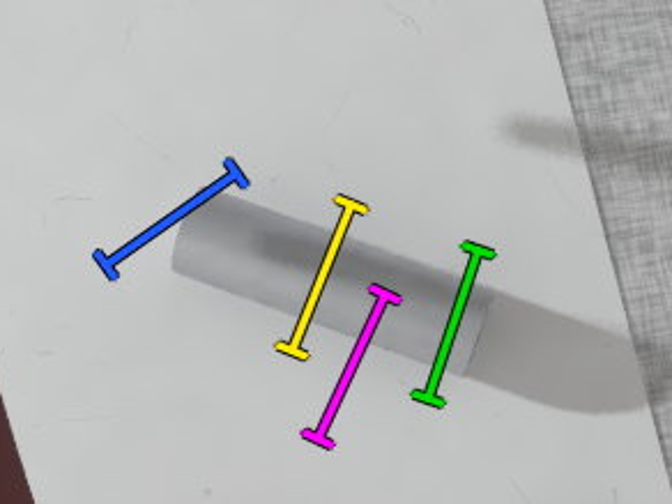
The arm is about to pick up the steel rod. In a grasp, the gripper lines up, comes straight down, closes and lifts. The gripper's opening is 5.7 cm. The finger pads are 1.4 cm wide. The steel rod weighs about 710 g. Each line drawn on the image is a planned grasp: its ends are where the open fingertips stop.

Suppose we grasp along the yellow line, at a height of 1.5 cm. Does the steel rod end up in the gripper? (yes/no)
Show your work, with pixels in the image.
Open fingertips: (292, 350) and (351, 204)
Way in: clear.
The fingers overlap it by 1.8 cm from their tips.
Width at the pads: 3.2 cm
Once gripped, the pads press on it head-on.
Weight: about 710 g
Center of mass: (333, 281), 0.4 cm horizontally from the middle of where it's gripped
The pads can hold that.
Answer: yes
